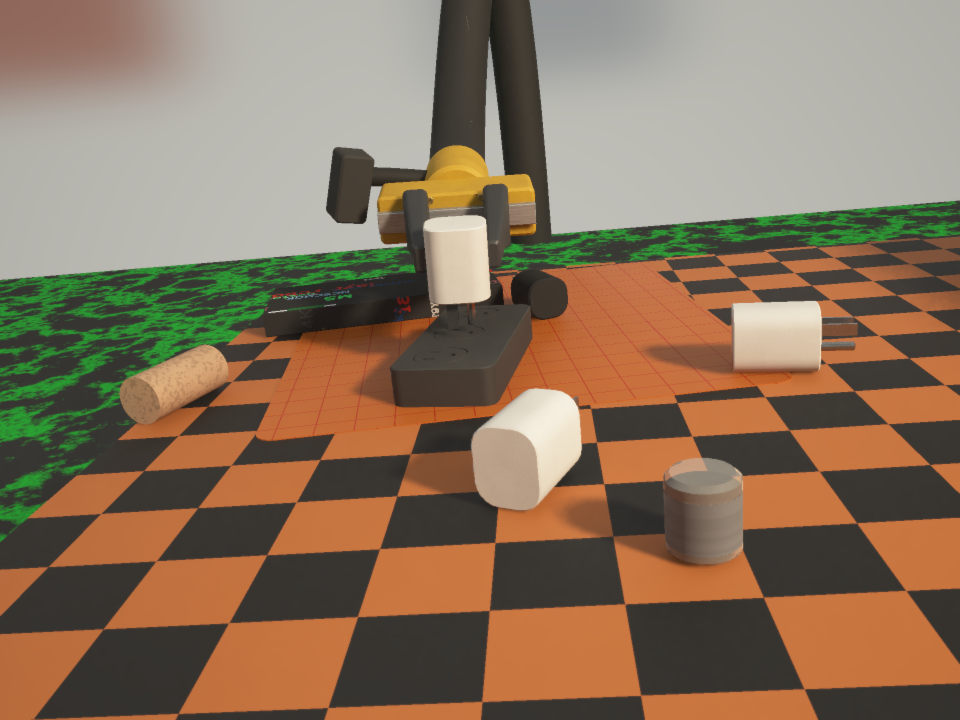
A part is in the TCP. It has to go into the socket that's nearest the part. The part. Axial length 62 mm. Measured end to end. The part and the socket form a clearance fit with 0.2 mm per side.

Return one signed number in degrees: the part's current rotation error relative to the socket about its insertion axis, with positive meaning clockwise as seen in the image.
-13
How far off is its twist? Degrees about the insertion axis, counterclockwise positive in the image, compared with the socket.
+13
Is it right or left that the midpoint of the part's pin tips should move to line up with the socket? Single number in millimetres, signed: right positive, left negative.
-2.5
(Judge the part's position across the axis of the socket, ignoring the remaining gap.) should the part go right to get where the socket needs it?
no
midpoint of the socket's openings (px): [458, 332]
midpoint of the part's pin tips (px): [462, 324]
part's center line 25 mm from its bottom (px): [459, 284]
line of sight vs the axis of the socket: 74 degrees
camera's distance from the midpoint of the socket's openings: 52.2 cm
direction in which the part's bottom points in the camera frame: [0.06, 0.91, 0.41]
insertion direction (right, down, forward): [0.09, 0.95, 0.30]
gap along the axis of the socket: 5.0 mm
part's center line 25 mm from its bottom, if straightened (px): [458, 283]
